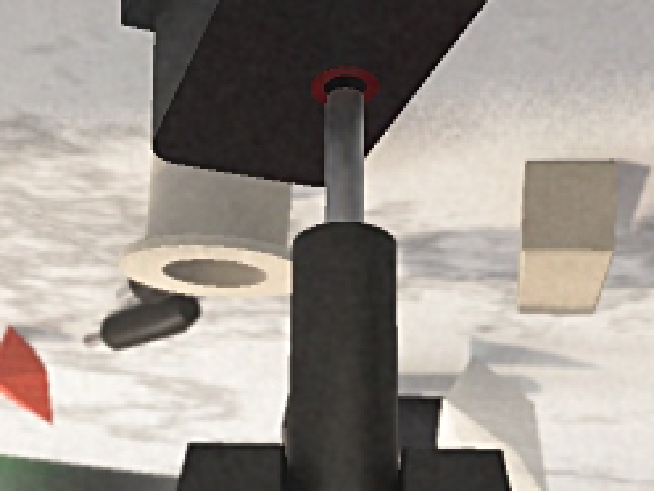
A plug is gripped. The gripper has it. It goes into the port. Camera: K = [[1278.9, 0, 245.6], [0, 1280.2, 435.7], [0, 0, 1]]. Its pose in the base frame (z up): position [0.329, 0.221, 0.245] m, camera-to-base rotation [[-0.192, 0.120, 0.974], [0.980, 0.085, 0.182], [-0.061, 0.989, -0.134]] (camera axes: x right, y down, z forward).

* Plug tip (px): [345, 93]
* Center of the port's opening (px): [344, 87]
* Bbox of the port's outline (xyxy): [323, 75, 365, 99]
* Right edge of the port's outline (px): [365, 86]
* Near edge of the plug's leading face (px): [345, 86]
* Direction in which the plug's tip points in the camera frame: [0.03, -0.95, 0.32]
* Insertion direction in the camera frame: [0.00, -0.95, 0.33]
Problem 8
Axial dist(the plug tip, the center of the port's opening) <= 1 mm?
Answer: Yes
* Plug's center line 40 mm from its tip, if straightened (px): [357, 452]
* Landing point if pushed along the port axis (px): [345, 92]
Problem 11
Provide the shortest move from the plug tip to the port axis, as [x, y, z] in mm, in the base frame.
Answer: [-0.8, -0.3, -0.2]
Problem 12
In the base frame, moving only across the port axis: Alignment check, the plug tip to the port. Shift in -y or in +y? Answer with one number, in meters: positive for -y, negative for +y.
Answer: 0.000
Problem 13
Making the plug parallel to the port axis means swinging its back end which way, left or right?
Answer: Right
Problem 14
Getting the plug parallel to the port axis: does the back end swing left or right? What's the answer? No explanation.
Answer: Right
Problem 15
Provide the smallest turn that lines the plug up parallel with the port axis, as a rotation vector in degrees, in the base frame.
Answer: [-2, -1, 0]
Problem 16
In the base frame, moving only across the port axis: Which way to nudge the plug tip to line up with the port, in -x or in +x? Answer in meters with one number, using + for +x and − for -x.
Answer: -0.001
